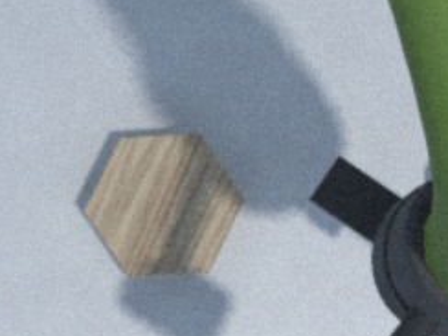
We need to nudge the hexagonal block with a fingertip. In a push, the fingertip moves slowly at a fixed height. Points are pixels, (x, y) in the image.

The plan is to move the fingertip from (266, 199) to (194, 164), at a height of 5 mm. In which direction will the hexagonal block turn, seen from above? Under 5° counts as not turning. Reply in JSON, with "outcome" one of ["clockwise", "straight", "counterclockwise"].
{"outcome": "counterclockwise"}
